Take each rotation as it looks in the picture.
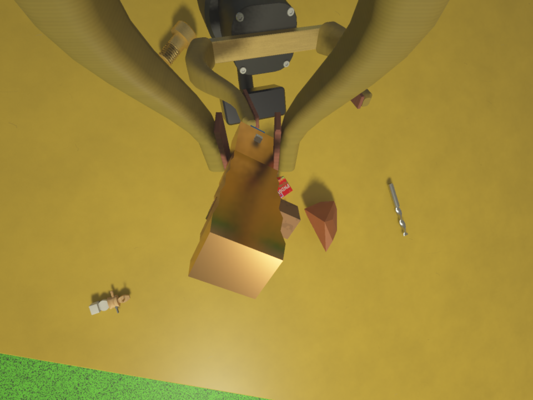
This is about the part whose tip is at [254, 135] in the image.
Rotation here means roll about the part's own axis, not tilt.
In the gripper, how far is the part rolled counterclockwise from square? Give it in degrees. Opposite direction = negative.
-27.0
